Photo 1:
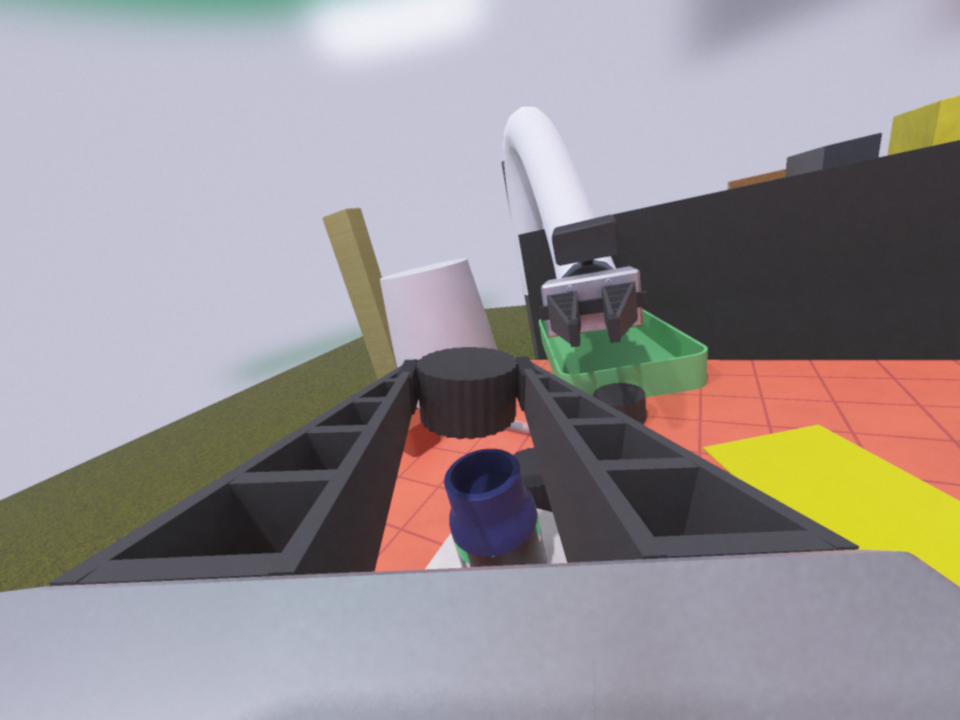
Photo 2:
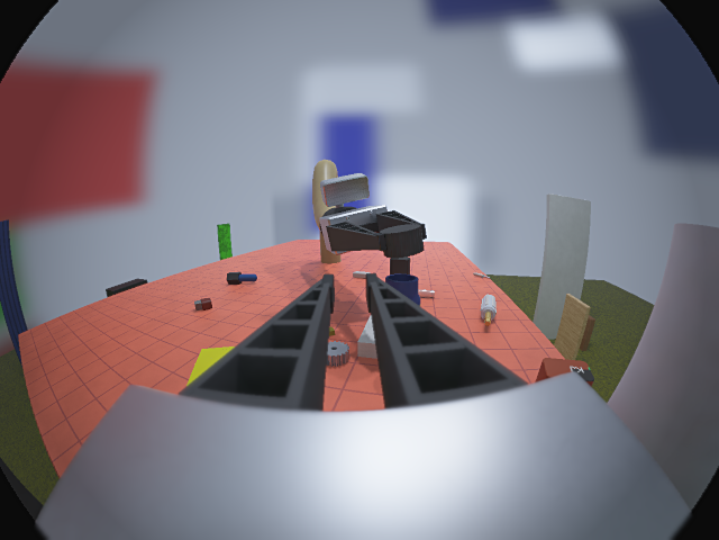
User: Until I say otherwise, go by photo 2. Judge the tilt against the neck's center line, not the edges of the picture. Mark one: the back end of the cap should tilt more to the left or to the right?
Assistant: right

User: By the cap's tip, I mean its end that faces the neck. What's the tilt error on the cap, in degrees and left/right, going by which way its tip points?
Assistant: 10° right

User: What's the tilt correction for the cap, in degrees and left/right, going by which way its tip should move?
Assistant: 10° left

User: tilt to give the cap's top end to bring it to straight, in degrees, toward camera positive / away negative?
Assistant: -6°

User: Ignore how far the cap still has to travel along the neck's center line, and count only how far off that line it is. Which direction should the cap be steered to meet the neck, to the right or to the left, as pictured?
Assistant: It should be steered to the left.

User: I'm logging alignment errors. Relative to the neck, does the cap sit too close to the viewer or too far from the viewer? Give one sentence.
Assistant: It sits too close to the viewer.

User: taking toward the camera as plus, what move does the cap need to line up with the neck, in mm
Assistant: -3.2 mm

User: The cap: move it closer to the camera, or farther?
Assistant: Farther
